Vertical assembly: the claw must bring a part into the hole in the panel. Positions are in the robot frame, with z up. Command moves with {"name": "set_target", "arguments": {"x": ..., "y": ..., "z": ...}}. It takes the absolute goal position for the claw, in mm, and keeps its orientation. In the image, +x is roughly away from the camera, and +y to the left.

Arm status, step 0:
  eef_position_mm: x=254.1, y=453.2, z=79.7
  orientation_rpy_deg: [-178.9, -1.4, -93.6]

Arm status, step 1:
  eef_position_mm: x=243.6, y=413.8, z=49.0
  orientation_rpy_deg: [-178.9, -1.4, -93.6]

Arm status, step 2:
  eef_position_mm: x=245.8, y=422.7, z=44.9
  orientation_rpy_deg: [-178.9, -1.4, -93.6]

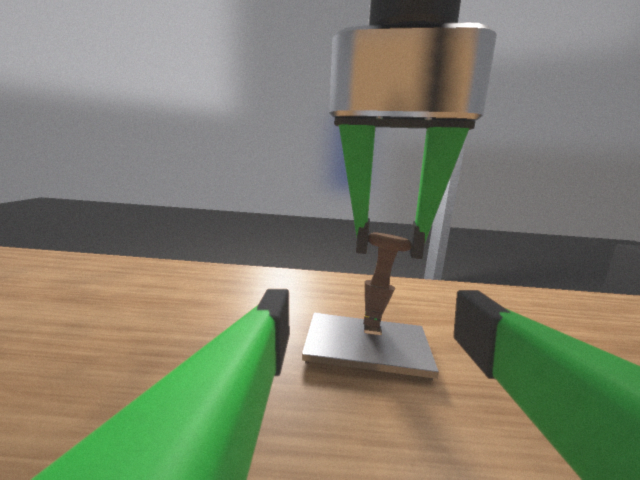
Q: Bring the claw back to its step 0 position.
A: {"name": "set_target", "arguments": {"x": 254.1, "y": 453.2, "z": 79.7}}
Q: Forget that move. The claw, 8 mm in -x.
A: {"name": "set_target", "arguments": {"x": 237.8, "y": 422.7, "z": 44.9}}
